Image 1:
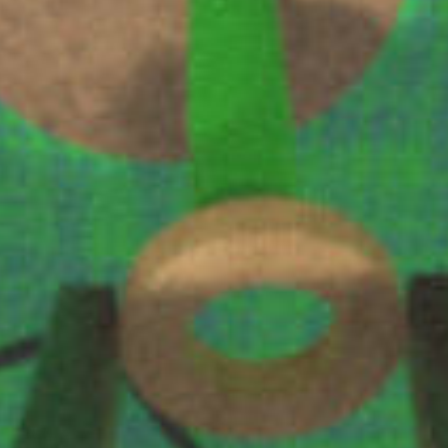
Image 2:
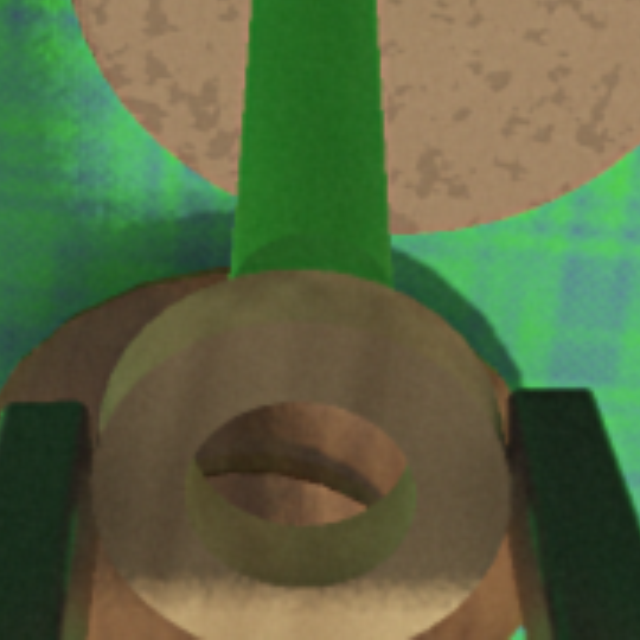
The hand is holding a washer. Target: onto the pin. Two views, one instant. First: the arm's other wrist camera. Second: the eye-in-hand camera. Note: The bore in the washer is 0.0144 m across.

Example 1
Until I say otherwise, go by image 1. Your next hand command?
It's lined up and straight, so guide it straight on.
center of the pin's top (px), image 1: (248, 228)
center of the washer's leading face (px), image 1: (261, 305)
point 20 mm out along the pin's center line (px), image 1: (259, 364)
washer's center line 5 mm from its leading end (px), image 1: (264, 341)
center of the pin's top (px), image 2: (311, 303)
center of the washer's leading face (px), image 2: (300, 436)
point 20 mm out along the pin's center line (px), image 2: (309, 517)
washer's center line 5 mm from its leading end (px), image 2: (300, 494)
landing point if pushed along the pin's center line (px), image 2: (302, 309)
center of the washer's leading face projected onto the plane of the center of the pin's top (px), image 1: (254, 224)
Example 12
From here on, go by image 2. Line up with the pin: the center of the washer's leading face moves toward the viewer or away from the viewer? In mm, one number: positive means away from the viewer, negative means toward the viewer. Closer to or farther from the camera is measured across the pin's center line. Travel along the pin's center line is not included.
-0.6
